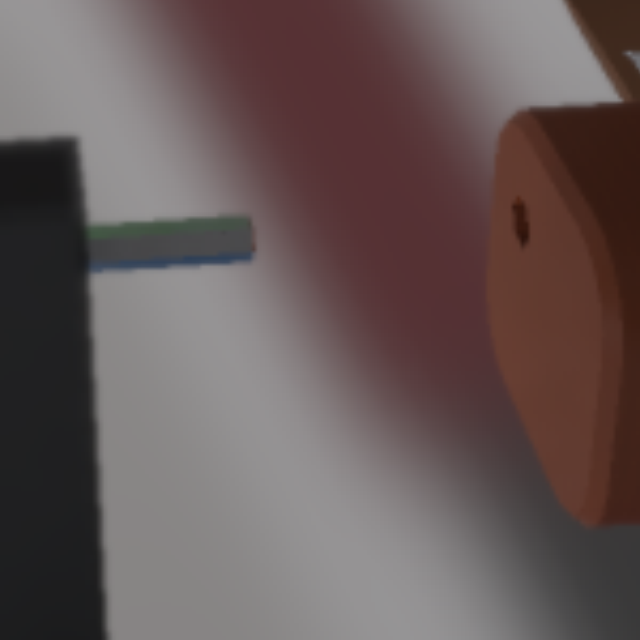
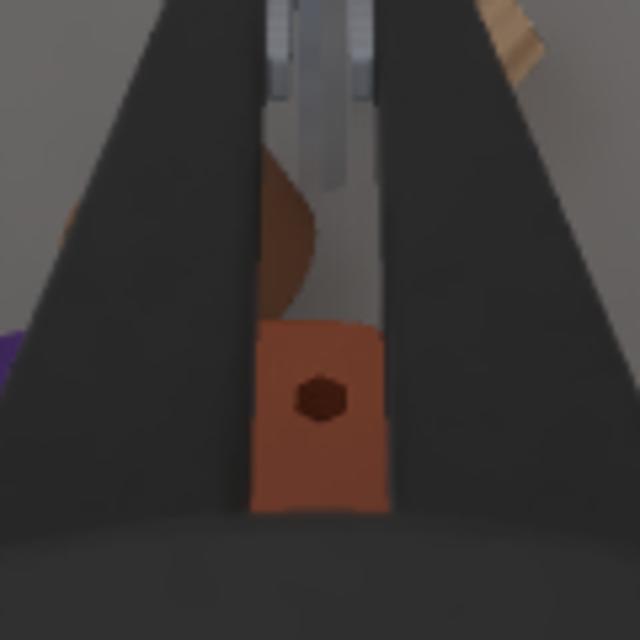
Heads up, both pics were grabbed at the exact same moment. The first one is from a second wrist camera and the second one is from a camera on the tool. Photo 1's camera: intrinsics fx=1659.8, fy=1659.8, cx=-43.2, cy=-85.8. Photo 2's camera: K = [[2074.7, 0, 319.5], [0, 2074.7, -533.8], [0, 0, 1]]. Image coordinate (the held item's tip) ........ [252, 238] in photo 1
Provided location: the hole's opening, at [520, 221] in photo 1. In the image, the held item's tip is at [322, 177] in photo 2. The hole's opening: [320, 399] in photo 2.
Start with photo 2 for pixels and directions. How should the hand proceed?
It's lined up and straight, so guide it straight in.
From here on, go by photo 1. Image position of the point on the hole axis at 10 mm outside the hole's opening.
[423, 227]
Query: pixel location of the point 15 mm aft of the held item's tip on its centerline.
[107, 247]
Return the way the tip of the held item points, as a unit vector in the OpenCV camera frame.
[1.00, -0.07, -0.03]
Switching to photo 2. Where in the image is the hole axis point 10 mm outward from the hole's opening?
[320, 321]
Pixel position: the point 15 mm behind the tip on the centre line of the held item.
[321, 44]
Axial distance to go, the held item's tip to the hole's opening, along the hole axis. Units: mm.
28 mm
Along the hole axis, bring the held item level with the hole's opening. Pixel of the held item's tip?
[322, 401]
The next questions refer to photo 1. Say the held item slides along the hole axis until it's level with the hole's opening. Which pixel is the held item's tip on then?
[521, 221]
